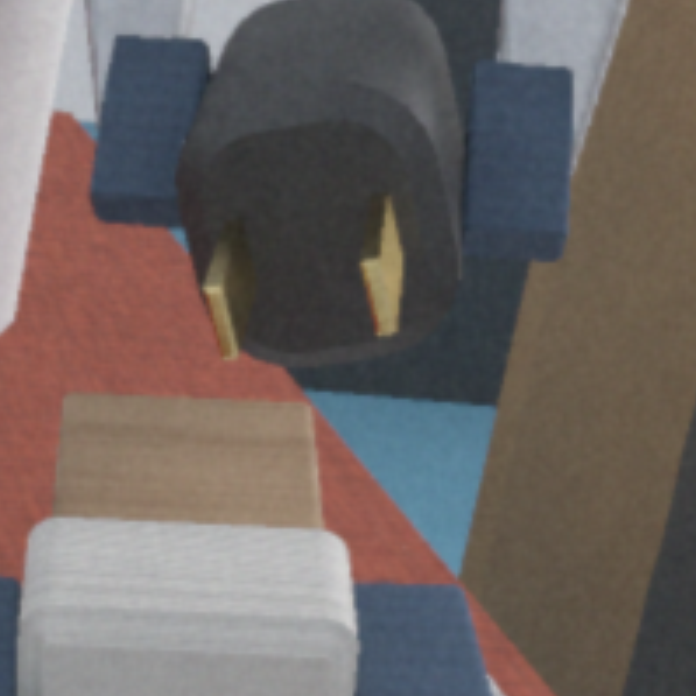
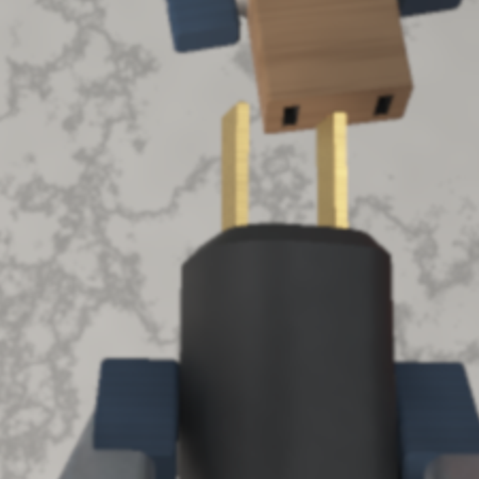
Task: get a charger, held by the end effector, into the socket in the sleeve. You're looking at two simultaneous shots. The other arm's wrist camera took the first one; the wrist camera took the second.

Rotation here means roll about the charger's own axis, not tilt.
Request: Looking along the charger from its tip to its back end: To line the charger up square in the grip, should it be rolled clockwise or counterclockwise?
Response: Clockwise

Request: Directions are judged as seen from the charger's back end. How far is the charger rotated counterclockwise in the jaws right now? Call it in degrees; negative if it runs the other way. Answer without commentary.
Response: -16

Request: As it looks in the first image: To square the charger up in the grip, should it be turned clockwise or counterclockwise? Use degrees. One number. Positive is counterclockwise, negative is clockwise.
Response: -16

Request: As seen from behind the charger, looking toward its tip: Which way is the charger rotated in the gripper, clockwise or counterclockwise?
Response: Clockwise
